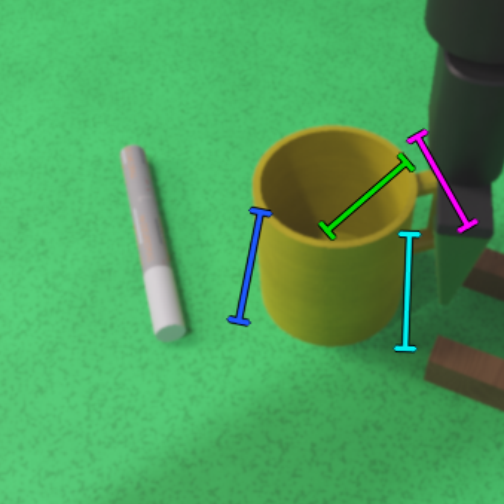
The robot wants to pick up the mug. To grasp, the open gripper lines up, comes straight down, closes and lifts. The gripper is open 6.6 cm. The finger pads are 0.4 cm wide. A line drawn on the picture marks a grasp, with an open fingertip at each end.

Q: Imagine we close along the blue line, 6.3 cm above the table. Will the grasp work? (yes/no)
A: no
